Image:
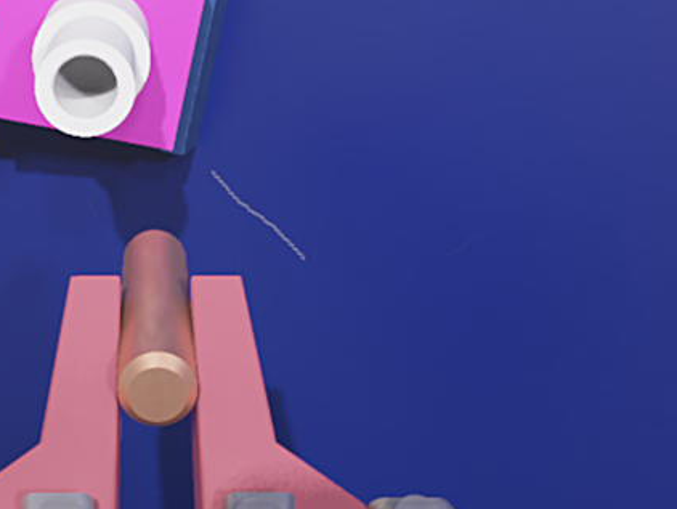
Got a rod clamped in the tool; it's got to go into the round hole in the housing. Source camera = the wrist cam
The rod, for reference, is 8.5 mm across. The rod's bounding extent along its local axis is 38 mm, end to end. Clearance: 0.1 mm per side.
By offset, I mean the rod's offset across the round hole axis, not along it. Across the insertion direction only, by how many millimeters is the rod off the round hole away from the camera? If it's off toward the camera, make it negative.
+22.9 mm
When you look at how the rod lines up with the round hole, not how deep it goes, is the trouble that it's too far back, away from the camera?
Yes
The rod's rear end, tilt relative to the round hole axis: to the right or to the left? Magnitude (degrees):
0°
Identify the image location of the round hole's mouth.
(85, 87)
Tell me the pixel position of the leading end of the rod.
(154, 256)
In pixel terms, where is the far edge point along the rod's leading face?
(153, 278)
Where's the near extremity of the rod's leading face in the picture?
(156, 235)
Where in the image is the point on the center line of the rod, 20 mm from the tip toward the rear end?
(156, 320)
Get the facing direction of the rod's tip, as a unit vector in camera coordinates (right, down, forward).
[0.00, -0.20, 0.98]
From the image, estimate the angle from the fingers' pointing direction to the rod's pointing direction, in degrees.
23°
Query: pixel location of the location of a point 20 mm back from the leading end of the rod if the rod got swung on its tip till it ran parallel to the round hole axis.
(156, 320)
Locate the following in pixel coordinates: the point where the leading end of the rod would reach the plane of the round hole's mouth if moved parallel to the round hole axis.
(154, 256)
